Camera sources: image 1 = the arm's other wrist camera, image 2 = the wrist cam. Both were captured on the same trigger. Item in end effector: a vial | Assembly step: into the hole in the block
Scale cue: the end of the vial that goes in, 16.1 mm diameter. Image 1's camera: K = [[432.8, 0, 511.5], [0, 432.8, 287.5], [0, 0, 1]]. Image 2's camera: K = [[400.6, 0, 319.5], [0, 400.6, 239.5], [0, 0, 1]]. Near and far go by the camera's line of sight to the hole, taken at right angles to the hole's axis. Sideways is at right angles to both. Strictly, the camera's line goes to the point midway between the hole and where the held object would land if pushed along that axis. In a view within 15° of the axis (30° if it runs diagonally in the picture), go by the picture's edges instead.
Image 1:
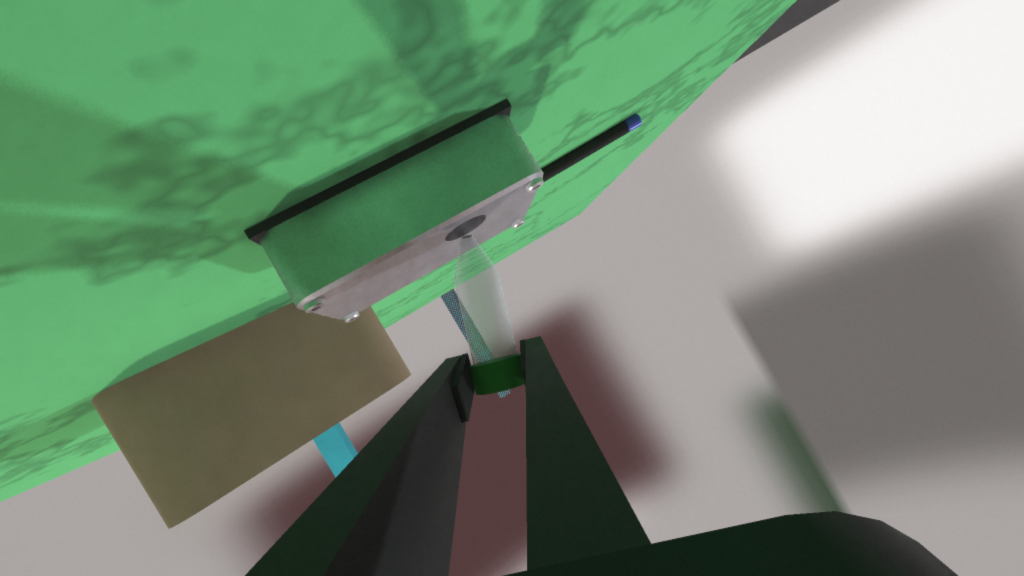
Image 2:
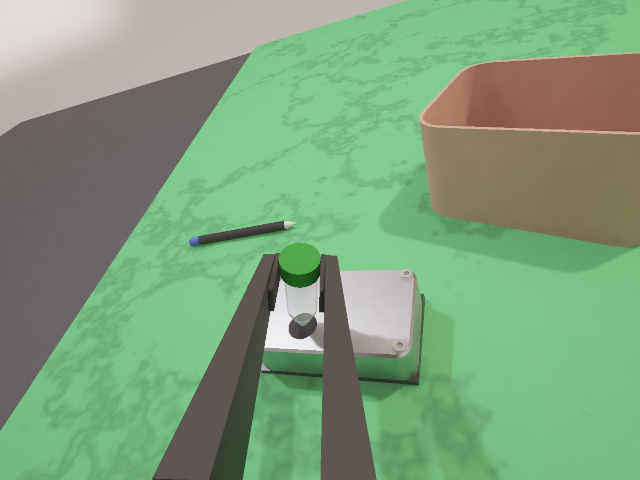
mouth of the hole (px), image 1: (465, 228)
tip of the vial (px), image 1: (466, 236)
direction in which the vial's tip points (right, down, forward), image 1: [-0.24, -0.97, 0.09]
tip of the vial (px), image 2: (303, 322)
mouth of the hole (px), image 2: (302, 325)
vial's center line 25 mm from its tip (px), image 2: (301, 296)
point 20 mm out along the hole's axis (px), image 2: (290, 305)
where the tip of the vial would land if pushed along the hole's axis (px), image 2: (304, 325)
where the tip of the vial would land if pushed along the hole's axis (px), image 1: (462, 230)
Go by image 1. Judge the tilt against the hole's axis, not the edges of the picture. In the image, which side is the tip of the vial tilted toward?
Right
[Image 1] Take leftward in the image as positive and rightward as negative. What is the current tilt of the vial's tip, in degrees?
-18°
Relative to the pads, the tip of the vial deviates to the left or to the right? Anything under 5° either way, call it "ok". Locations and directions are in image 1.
ok
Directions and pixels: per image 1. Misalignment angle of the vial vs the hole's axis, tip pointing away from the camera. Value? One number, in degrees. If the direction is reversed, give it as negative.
1
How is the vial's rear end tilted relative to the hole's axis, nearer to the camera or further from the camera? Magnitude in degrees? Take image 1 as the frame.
1° nearer
